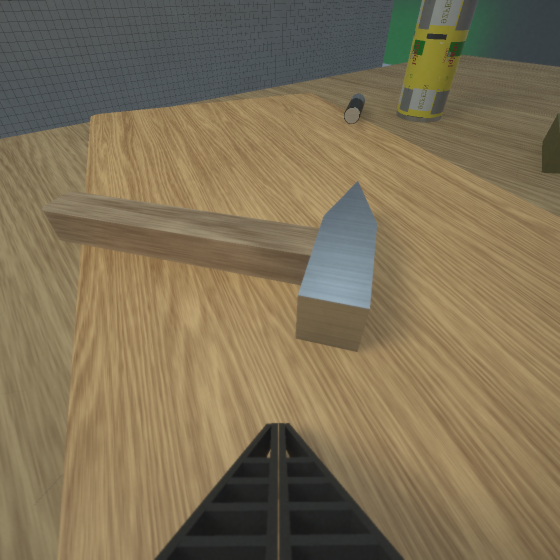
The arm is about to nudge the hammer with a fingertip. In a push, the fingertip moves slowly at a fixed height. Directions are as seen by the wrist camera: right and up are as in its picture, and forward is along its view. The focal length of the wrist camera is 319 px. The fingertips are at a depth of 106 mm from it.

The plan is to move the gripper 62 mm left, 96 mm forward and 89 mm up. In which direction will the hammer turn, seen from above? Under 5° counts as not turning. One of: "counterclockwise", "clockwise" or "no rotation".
clockwise

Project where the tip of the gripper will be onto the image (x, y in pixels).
[181, 221]

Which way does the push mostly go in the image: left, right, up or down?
up
